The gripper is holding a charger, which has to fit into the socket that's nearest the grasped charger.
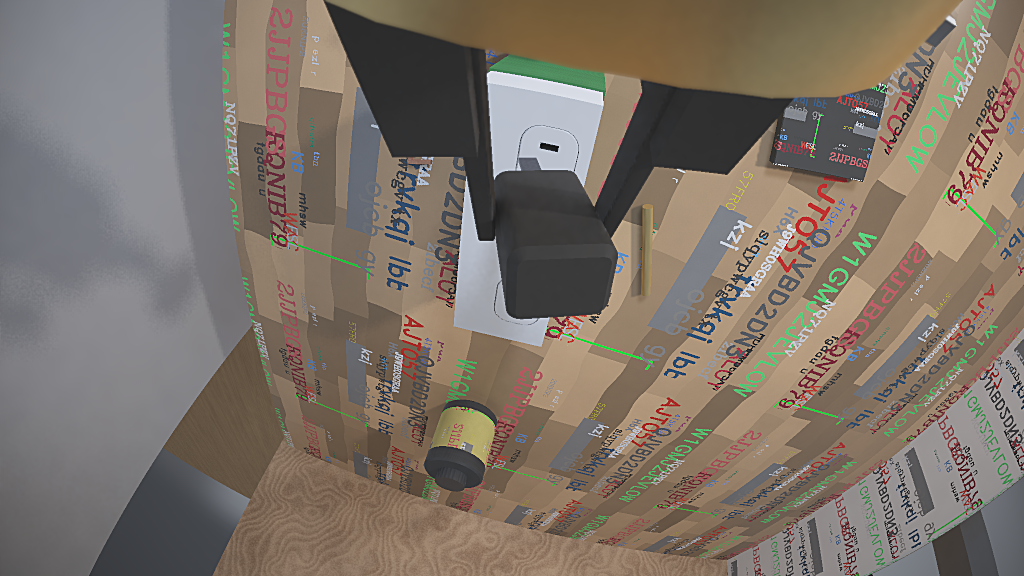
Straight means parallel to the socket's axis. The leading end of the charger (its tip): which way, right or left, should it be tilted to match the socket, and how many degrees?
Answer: Right, 16°
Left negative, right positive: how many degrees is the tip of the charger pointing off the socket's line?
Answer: -16°
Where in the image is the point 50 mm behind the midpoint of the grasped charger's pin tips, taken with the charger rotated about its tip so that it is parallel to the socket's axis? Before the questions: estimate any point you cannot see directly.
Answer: [497, 249]
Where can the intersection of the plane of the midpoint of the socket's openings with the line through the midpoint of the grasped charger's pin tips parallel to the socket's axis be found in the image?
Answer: [535, 152]
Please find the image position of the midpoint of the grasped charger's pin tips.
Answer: [526, 175]
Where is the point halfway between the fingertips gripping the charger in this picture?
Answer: [543, 227]
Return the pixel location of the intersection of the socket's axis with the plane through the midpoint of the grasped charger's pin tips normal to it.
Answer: [539, 184]
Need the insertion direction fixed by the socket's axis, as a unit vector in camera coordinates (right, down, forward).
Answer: [0.18, -0.61, 0.78]
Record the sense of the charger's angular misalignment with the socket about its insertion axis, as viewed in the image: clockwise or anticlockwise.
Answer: anticlockwise
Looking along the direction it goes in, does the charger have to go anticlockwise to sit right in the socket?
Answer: No
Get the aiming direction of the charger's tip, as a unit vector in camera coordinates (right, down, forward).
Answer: [-0.11, -0.64, 0.76]
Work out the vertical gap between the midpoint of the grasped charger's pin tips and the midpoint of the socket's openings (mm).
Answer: 23.7 mm
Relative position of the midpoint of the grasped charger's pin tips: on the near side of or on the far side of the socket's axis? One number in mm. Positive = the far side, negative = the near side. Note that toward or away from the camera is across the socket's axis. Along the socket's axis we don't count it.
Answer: -1.9
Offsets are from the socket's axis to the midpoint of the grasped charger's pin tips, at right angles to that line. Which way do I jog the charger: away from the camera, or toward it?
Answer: away
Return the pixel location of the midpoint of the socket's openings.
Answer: [546, 161]
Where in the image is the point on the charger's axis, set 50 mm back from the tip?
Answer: [552, 255]
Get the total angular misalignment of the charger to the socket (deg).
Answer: 17°
